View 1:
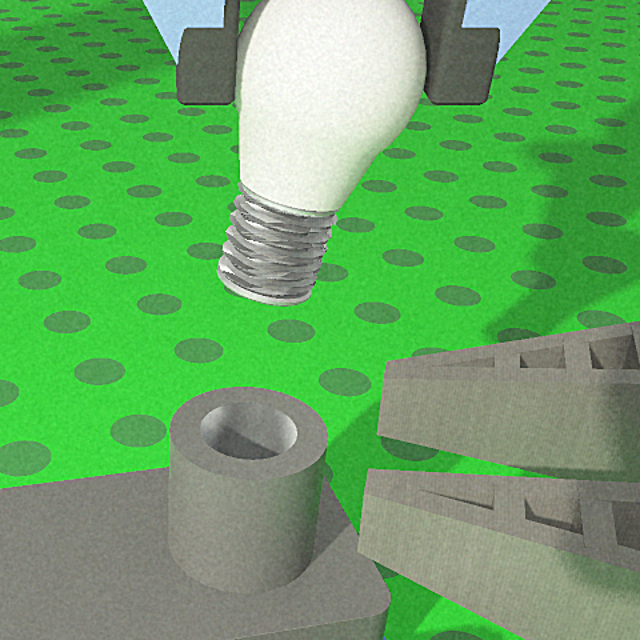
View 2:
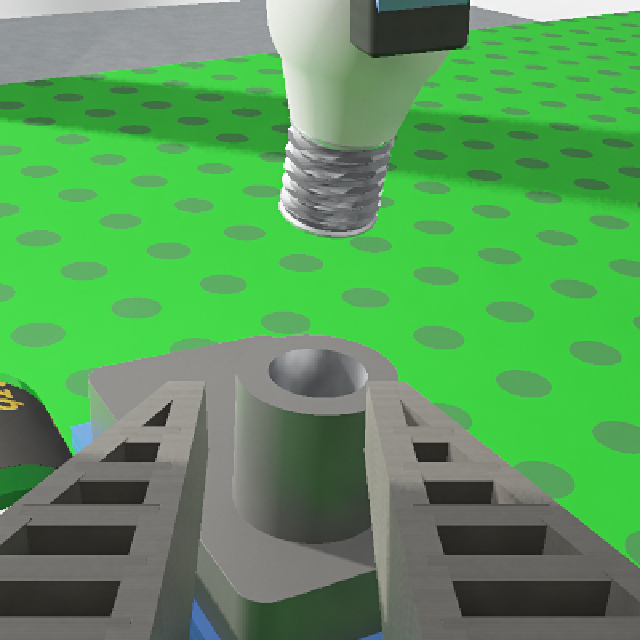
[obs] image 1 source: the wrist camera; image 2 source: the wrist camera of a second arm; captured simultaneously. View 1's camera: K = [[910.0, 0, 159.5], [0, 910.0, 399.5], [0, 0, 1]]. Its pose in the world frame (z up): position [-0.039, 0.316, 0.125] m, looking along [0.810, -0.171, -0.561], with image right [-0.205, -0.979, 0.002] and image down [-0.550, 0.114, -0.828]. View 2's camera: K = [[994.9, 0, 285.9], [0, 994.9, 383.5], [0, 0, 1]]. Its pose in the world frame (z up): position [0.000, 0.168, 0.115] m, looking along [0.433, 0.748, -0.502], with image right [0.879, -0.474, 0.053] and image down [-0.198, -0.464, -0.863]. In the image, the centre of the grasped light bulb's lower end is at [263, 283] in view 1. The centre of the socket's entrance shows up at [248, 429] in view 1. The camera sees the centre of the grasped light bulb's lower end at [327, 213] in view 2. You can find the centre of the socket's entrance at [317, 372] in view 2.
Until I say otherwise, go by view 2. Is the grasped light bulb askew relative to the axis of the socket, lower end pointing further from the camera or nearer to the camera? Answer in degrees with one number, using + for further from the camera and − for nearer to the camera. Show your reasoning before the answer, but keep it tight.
If it were straight, the grasped light bulb would be seen about 70° from end-on
It's seen about 59° from end-on
Its top leans 70 - 59 = 11° nearer to the camera, so its lower end points further from the camera
Answer: 11
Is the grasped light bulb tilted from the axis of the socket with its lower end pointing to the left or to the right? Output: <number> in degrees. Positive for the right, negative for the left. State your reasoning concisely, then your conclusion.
Lower end at [327, 213]
20 mm back along its center line: [351, 75]
If it were straight, that would be at [338, 64]
The difference has a component of 13.7 px to the right
At about 7.96 px/mm, that's 13.7 / 7.96 = 1.7 mm
Its top leans asin(1.7 / 20) = 5° that way, so its lower end points to the left
Answer: -5
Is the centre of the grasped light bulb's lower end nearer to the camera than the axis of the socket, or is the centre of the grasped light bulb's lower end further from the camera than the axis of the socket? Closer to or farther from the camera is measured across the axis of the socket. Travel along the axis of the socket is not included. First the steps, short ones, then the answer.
View 2: lower end at [327, 213], socket at [317, 372]
View 1: lower end at [263, 283], socket at [248, 429]
Let g be the gap along the axis, d the offset away from view 2's camera, and s the offset to the right in view 2
s ≈ -0.4 mm
In view 2 it looks 21.9 mm out along the axis: 0.87 g + 0.49 d = 21.9
In view 1 it looks 0.6 mm across the axis (right is positive): -0.97 d + 0.23 s = 0.6
Solving: g = 25.6 mm, d = -0.7 mm
Answer: Nearer
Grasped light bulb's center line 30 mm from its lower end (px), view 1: [329, 64]
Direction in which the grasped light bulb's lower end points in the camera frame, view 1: [-0.21, 0.82, 0.54]
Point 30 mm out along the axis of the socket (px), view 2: [332, 180]
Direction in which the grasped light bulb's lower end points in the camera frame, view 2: [-0.13, 0.74, 0.66]
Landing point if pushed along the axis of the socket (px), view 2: [314, 374]
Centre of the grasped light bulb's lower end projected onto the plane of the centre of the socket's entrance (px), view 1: [252, 432]
